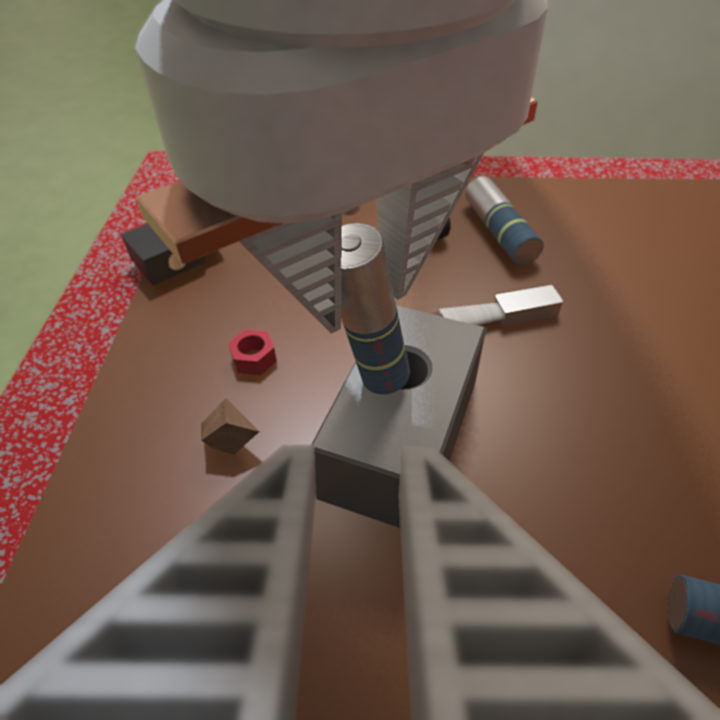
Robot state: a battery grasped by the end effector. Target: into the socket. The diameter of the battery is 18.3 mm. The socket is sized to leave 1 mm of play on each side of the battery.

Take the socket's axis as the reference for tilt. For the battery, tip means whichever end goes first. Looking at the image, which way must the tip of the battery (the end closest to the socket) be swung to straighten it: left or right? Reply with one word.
left
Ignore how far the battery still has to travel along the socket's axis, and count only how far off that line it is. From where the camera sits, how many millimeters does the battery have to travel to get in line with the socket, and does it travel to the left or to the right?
6.2 mm, to the right
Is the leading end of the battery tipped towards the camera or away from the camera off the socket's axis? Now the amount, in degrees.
Away, 6°
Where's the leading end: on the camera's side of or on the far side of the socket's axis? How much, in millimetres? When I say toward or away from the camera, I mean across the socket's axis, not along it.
Camera's side, 8.0 mm
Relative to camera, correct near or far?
Far
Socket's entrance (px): (402, 366)
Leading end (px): (385, 374)
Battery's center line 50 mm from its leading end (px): (360, 281)
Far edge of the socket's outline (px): (402, 347)
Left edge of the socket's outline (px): (375, 365)
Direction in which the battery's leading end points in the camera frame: [0.17, 0.57, 0.80]
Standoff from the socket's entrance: 4.4 mm
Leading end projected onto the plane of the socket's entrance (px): (385, 382)
